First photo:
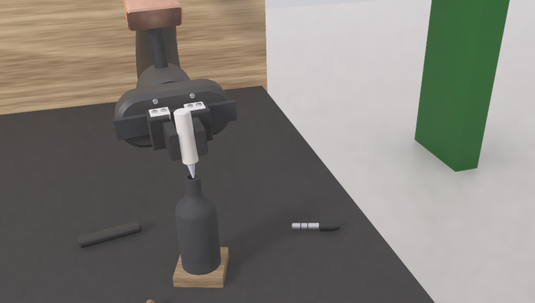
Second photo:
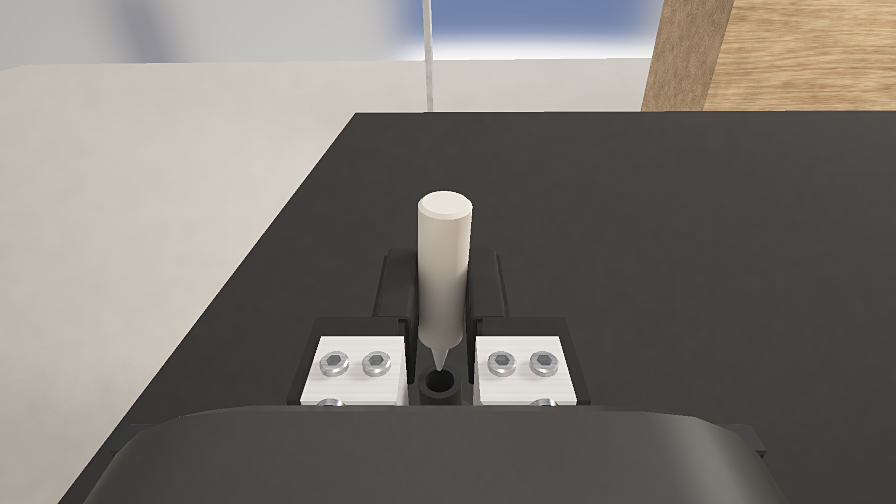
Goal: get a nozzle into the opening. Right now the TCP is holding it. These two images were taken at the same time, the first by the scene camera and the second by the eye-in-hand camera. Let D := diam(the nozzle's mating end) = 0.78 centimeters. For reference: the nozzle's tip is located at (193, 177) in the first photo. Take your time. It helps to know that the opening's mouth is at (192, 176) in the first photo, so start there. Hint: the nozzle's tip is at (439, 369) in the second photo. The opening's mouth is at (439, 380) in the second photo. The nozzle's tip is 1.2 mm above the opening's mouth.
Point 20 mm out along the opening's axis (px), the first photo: (190, 156)
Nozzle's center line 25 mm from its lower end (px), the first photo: (188, 152)
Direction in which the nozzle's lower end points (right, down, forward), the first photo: [0.09, 0.90, 0.44]
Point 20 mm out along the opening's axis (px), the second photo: (437, 335)
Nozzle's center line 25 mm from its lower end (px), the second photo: (441, 313)
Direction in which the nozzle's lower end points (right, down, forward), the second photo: [-0.04, 0.81, 0.58]
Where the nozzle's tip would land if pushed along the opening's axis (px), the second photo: (439, 371)
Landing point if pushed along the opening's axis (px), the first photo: (193, 178)
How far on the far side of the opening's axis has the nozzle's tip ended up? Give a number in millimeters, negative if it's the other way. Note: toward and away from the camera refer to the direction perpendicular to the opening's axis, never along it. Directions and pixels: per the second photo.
+4
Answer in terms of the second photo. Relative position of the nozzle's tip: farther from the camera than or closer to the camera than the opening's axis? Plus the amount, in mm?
4 mm farther
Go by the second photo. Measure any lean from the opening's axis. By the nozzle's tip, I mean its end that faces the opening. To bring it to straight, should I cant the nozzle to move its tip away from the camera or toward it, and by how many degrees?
Tip toward the camera, 2°
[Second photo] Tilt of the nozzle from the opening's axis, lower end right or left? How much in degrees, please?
3° left
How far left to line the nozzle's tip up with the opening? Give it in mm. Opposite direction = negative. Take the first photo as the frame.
+1
